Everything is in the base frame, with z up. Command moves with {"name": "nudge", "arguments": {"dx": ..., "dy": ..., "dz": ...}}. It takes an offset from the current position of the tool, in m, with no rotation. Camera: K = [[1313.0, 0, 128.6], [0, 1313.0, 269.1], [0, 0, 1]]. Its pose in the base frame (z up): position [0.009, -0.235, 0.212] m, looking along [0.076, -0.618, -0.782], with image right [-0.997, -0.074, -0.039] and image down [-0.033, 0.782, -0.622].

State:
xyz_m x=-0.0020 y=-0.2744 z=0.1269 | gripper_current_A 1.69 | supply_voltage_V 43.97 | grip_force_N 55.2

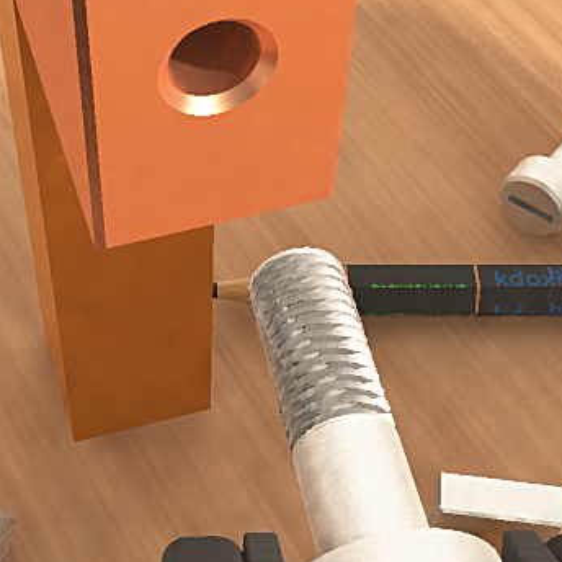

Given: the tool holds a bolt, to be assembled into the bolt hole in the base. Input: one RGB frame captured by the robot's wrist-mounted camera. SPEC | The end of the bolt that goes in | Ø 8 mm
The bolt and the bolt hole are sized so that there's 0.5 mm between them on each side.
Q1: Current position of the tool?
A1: x=-0.0020 y=-0.2744 z=0.1269

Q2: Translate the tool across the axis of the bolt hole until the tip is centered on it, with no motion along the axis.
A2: {"name": "nudge", "arguments": {"dx": -0.0008, "dy": -0.0003, "dz": 0.0017}}

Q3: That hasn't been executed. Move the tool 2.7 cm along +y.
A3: {"name": "nudge", "arguments": {"dx": 0.0000, "dy": 0.0270, "dz": 0.0000}}

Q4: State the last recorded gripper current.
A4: 1.69 A
